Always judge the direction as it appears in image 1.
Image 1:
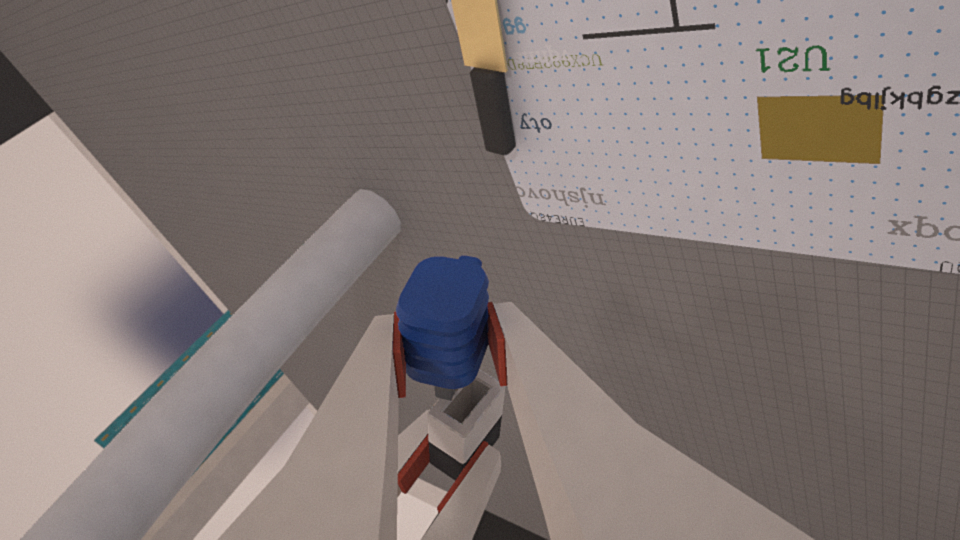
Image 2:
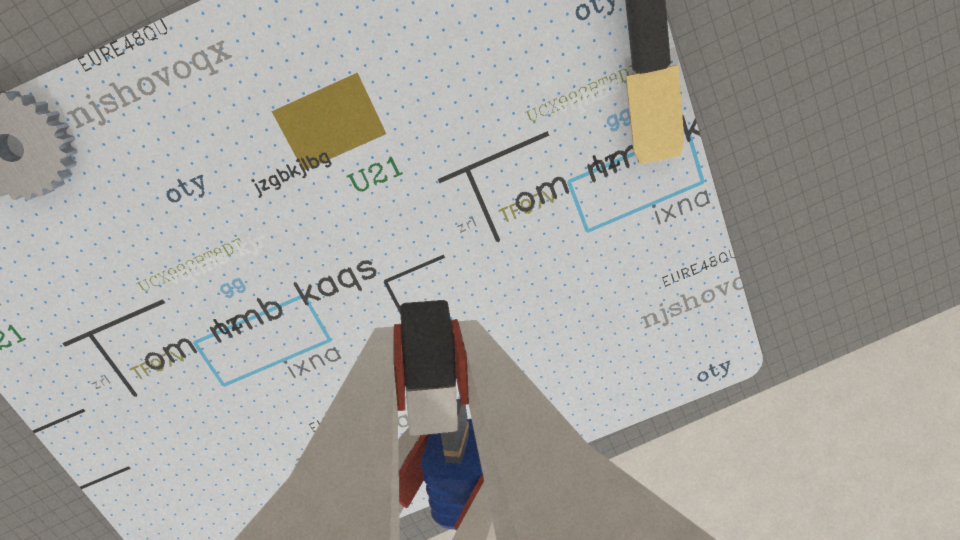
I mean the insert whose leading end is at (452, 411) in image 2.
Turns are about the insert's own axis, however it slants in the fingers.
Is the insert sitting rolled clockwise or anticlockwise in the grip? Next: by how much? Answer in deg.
clockwise, 23°
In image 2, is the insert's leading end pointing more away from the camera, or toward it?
toward
